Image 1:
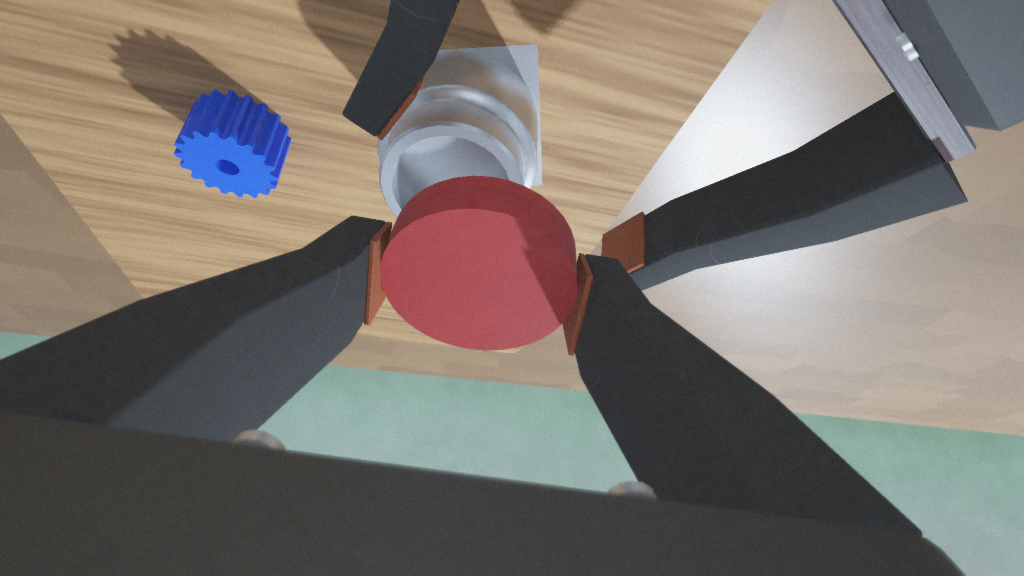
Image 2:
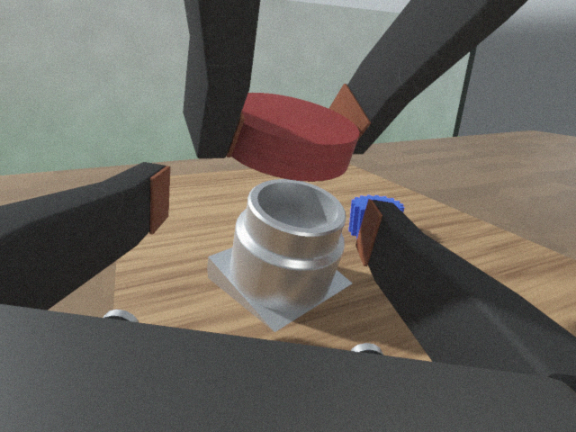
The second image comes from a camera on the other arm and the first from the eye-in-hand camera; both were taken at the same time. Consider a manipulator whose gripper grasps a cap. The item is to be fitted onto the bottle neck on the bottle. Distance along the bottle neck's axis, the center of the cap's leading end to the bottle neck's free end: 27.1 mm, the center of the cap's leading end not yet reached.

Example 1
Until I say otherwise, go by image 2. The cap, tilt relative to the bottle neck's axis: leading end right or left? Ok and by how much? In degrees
1° left
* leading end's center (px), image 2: [285, 149]
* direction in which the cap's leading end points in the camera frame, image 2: [-0.21, 0.81, 0.55]
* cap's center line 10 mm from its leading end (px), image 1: [480, 279]
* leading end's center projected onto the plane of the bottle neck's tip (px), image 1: [491, 197]
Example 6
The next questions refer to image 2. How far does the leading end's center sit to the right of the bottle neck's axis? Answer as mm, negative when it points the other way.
-10.2
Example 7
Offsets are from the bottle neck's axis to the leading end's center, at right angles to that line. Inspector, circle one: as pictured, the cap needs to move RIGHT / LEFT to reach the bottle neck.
Right
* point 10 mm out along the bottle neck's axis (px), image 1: [447, 210]
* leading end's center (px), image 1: [484, 254]
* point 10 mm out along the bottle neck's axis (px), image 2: [303, 184]
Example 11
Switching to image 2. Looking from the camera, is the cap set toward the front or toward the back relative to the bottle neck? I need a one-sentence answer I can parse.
It is set toward the front.
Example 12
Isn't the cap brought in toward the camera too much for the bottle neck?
Yes
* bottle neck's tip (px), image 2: [298, 203]
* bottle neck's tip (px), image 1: [451, 190]
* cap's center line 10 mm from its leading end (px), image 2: [291, 124]
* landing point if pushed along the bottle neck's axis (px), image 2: [273, 206]
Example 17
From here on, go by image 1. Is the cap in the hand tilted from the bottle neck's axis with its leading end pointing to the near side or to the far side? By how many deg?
0°
